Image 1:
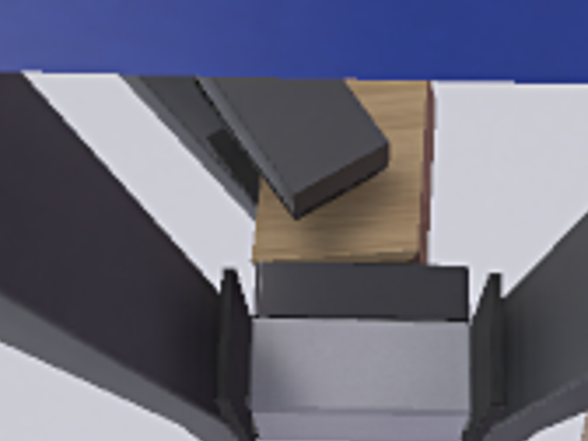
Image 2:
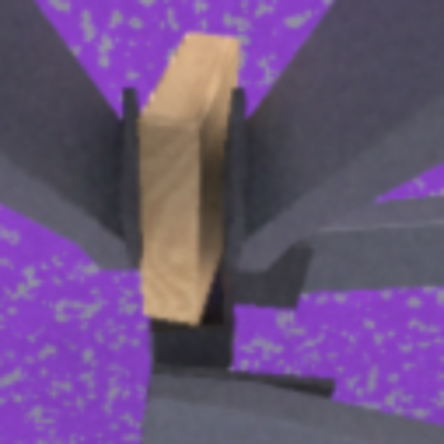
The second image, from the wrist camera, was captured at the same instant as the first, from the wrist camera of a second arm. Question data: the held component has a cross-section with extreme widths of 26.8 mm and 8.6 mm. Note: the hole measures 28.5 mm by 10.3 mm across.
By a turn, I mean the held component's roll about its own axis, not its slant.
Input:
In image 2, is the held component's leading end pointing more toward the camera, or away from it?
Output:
away

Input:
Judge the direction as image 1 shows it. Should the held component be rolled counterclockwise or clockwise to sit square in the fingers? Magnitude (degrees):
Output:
14° clockwise

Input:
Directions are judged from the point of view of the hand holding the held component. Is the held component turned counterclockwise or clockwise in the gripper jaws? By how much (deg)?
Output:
14° clockwise

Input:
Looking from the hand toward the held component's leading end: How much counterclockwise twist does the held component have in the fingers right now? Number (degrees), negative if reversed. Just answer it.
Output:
-14
